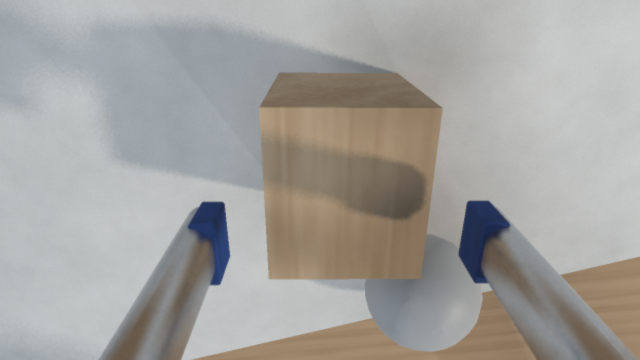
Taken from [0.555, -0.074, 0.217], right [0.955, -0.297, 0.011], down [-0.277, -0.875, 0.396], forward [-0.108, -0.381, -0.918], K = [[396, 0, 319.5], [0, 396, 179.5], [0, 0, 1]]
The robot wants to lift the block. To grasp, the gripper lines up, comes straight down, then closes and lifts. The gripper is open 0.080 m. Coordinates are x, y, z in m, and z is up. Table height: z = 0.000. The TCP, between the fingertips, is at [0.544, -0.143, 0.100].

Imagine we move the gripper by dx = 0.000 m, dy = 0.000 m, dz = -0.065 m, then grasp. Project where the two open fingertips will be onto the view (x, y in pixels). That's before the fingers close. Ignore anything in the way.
[254, 162] and [416, 162]

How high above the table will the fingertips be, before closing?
0.035 m

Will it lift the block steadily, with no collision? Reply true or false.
true

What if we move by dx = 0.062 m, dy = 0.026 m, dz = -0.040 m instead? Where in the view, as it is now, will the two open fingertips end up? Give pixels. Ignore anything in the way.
[370, 81] and [573, 81]

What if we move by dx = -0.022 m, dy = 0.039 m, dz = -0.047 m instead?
[165, 109] and [356, 109]

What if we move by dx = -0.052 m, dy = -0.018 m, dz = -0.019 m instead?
[137, 275] and [329, 274]

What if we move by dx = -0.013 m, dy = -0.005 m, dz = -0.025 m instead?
[214, 217] and [410, 217]
